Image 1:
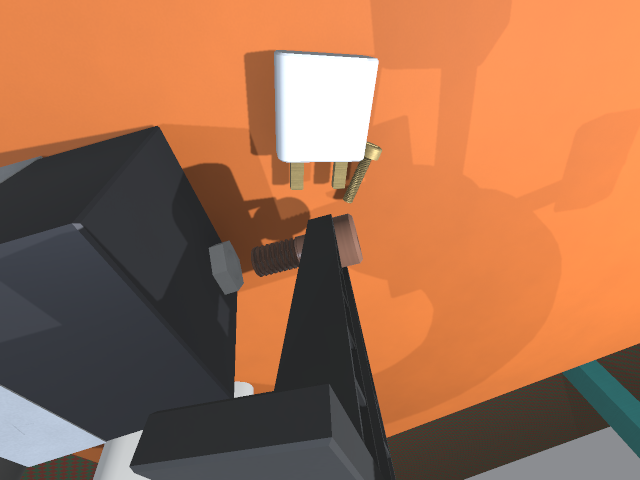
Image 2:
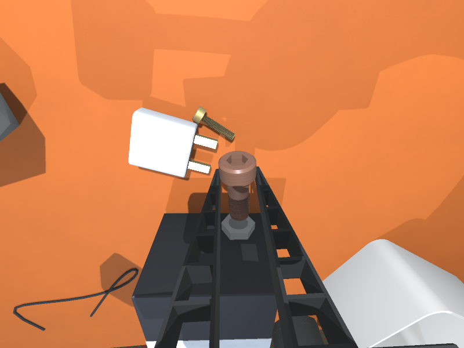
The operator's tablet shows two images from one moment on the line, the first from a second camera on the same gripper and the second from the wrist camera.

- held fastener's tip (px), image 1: [257, 262]
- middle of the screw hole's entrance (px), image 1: [233, 264]
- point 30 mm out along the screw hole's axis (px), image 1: [289, 247]
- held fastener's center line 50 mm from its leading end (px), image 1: [352, 238]
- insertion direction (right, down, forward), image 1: [-0.96, 0.29, -0.03]
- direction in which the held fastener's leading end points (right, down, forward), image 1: [-0.96, 0.24, 0.15]
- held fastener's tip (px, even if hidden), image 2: [239, 213]
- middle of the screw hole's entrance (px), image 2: [238, 222]
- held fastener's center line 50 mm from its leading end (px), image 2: [237, 162]
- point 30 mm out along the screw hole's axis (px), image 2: [239, 192]
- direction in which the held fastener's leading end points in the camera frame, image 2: [0.05, 0.78, 0.62]
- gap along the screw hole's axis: 12.3 mm
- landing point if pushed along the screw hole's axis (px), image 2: [238, 225]
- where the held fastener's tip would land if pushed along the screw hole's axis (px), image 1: [233, 269]

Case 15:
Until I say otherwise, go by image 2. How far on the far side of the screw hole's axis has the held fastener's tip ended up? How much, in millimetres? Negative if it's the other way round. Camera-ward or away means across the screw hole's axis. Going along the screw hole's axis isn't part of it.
-3.4

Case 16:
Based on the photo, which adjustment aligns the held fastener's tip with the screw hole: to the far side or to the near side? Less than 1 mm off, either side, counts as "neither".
far side

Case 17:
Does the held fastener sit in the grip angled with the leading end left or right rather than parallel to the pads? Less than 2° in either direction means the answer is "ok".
ok

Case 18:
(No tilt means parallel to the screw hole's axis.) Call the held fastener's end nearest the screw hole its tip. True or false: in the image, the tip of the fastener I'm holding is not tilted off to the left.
True

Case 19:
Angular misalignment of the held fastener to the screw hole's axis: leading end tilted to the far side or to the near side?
far side

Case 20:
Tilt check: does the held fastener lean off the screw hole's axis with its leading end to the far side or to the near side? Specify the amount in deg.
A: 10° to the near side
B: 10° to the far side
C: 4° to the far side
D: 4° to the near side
B

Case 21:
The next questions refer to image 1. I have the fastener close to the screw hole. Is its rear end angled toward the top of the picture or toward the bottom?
Bottom

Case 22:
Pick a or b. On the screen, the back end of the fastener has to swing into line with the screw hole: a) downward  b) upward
b
